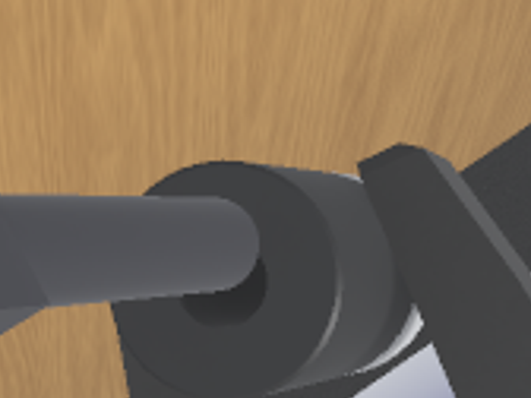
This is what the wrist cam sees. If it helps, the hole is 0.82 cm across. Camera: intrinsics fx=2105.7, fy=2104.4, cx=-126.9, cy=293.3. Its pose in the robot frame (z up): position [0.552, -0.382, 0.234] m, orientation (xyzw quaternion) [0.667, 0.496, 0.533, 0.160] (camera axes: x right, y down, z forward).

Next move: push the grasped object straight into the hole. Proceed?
No. Swing the grasped object's back end 2 degrees to the near side, pivoting on its tip. Move the grasped object 3.1 mm toward the bottom of the picture and 3.1 mm to the far side. Then push it straight in.

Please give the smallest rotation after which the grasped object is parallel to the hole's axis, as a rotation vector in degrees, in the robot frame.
[-1, 1, -2]

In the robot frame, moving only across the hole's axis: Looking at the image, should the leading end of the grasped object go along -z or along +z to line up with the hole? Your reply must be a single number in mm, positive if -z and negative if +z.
-0.4

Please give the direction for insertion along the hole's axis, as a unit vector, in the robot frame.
[0.75, 0.66, -0.12]
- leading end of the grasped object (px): [213, 244]
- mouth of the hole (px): [220, 281]
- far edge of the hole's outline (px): [175, 282]
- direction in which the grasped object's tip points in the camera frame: [0.47, -0.03, 0.88]
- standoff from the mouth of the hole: 12.2 mm
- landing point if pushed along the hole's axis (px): [254, 244]
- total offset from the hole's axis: 4.4 mm
